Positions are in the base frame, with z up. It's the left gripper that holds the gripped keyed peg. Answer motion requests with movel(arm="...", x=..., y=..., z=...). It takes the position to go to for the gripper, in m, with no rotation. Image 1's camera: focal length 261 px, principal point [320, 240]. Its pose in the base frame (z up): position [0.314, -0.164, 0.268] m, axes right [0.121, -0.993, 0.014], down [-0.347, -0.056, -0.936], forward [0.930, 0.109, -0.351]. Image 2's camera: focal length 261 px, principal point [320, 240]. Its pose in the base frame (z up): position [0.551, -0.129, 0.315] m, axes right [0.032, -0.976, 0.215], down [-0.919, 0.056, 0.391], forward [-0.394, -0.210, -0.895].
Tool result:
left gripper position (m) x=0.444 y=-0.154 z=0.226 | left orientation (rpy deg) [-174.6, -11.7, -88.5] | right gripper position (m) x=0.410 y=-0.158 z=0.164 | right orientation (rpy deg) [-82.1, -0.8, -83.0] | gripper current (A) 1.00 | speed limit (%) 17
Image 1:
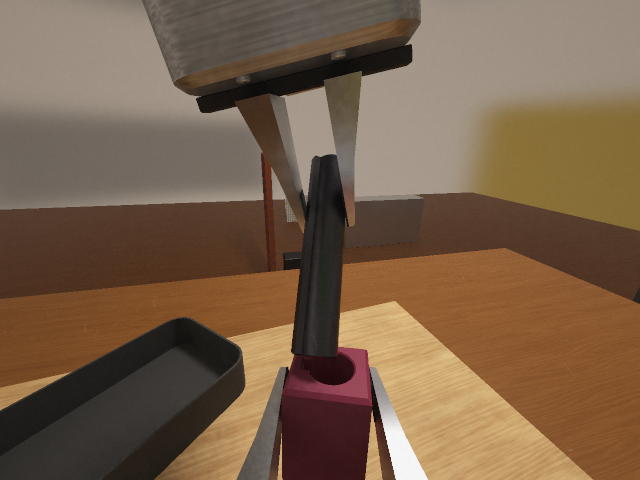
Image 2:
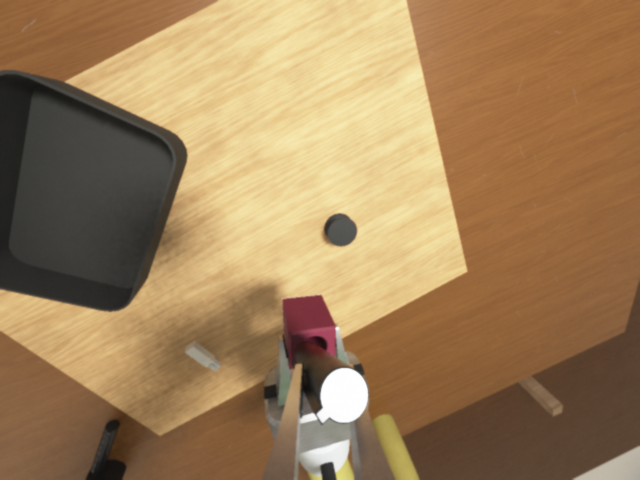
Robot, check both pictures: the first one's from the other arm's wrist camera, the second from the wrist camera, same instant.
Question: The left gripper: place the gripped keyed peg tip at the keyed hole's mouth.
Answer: movel(arm="left", x=0.443, y=-0.160, z=0.221)
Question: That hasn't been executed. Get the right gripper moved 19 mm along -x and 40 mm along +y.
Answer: movel(arm="right", x=0.391, y=-0.118, z=0.164)
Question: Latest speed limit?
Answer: 17%
